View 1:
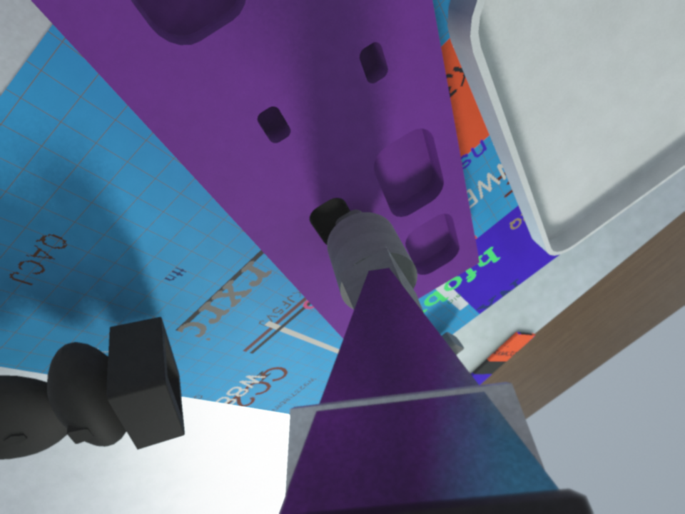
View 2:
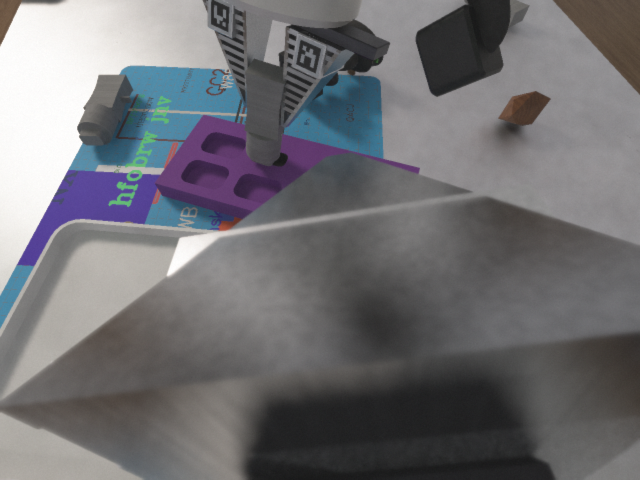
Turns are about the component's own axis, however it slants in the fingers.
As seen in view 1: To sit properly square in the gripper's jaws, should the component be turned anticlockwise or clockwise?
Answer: clockwise
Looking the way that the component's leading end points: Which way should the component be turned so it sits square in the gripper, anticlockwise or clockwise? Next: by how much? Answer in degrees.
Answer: clockwise, 18.4 degrees
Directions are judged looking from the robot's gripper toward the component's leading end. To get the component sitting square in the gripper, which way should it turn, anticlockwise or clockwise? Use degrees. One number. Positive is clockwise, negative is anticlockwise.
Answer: 18.4
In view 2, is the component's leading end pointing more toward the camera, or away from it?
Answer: away
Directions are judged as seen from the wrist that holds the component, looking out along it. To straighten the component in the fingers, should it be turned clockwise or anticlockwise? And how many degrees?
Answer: clockwise, 18.4 degrees
